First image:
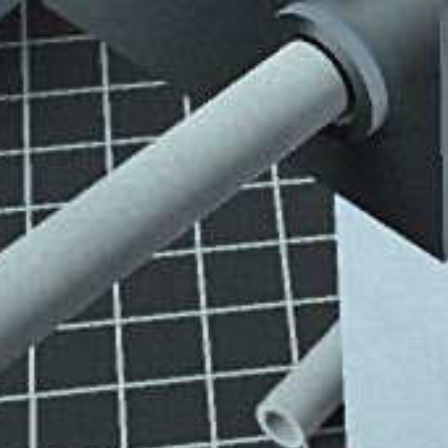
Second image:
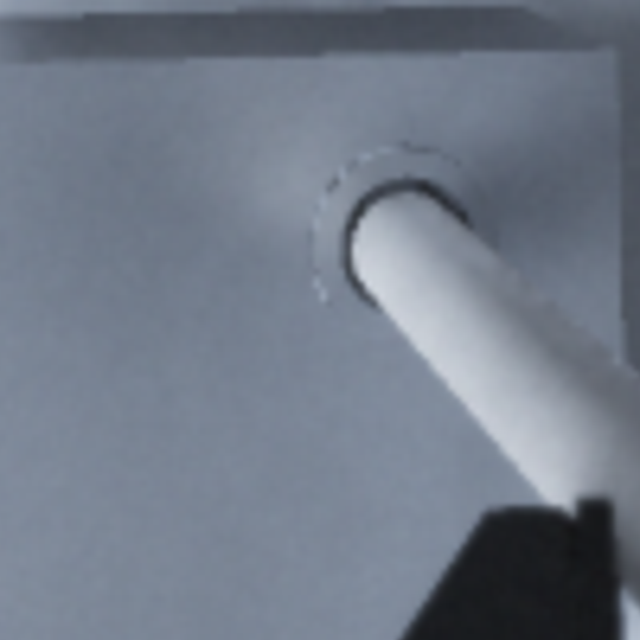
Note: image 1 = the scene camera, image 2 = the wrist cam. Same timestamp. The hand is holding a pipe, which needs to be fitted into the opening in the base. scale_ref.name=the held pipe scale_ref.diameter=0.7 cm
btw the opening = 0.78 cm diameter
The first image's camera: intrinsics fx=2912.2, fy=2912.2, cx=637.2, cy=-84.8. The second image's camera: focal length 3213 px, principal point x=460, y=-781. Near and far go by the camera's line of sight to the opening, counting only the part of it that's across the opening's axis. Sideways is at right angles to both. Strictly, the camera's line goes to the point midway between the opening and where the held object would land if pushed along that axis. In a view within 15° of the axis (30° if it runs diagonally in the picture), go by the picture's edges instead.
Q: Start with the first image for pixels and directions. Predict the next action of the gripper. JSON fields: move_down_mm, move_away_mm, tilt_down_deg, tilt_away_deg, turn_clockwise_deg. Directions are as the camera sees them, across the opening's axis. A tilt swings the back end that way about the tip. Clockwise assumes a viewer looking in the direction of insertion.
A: {"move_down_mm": 0.1, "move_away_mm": 0.0, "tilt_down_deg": 0, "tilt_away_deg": 0, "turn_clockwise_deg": 0}
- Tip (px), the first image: x=315, y=78
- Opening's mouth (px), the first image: x=317, y=78
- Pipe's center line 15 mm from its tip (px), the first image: x=180, y=178
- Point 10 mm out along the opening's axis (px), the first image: x=228, y=144
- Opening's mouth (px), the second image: x=407, y=246
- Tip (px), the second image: x=406, y=248
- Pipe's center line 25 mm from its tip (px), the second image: x=471, y=314
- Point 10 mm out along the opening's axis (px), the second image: x=431, y=270
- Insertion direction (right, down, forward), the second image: [-0.16, 0.16, 0.97]
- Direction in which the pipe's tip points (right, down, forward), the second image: [-0.17, 0.16, 0.97]
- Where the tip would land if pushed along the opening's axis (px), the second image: x=406, y=248
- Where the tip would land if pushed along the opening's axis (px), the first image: x=316, y=77
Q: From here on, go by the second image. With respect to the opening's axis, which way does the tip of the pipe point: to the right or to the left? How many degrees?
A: 0°
